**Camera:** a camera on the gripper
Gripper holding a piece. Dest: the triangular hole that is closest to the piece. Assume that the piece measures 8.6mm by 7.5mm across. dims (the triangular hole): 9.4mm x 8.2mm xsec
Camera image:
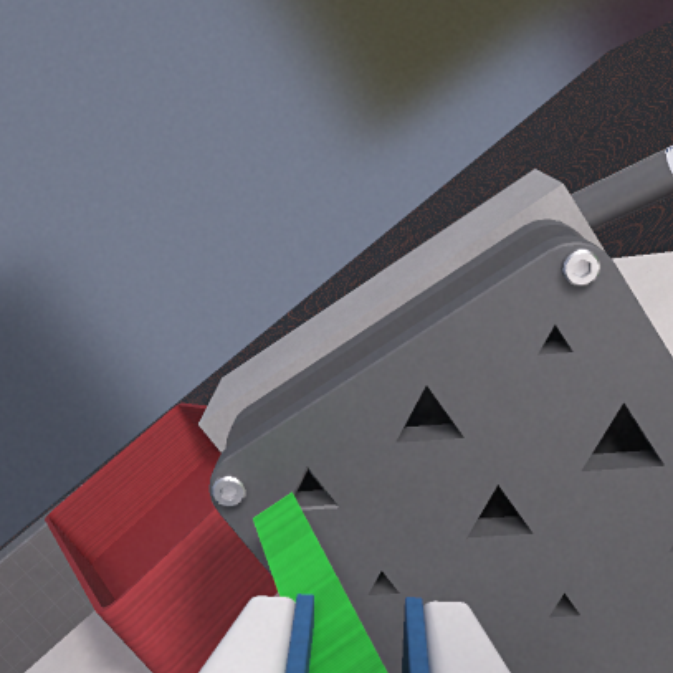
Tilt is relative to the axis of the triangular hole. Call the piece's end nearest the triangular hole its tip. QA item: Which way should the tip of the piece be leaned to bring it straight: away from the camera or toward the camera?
The tip should be leaned 13° toward the camera.
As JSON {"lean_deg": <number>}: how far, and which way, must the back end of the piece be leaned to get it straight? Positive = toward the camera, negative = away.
{"lean_deg": -13}
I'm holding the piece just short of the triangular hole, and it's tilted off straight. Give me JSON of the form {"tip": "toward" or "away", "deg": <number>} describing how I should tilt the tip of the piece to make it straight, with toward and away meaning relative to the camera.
{"tip": "toward", "deg": 13}
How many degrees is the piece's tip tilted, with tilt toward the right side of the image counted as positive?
-14°
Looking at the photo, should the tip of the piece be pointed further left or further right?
It should be pointed further right.
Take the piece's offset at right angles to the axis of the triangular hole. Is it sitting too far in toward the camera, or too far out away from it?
Too far out away from it
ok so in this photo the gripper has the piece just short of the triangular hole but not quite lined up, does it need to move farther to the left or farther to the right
farther to the right
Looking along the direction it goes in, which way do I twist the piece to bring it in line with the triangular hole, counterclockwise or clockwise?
Twist it 36° counterclockwise.
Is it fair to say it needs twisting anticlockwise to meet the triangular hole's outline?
Yes
